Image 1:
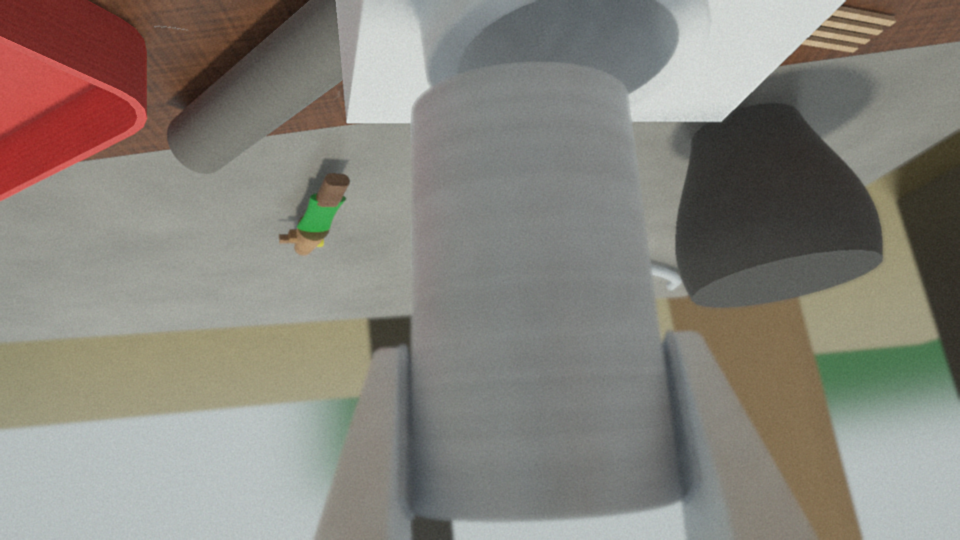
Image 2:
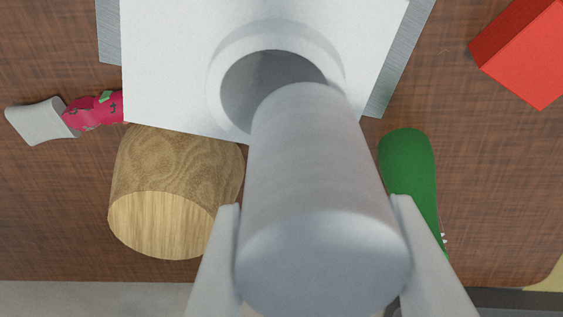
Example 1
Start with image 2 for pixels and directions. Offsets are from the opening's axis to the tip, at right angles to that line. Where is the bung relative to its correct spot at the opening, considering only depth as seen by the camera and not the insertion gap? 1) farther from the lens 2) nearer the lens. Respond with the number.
1

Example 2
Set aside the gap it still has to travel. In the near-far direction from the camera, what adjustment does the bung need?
Move it nearer the camera.

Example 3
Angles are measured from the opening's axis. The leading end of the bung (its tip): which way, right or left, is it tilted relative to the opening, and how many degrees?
Left, 4.0°

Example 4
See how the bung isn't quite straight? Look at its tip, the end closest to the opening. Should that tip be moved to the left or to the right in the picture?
Right

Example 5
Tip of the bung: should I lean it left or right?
Right.

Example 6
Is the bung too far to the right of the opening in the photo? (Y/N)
Y

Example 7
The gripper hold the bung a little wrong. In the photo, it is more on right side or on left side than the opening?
Right side

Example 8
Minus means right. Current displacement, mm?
-7.8 mm

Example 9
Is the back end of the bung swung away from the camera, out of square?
No

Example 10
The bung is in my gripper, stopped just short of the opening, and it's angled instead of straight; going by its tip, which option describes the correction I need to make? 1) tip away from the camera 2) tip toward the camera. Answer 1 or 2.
2

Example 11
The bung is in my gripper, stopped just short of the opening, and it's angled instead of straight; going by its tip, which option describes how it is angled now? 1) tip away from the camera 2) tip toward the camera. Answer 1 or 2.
1
